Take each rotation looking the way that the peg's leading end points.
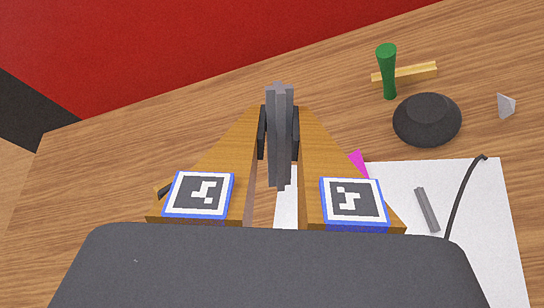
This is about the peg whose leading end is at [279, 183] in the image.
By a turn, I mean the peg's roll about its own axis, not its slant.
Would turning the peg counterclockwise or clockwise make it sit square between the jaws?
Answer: clockwise
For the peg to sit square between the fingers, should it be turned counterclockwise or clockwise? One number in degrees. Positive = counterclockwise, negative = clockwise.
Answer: -10.5
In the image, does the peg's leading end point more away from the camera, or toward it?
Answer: away
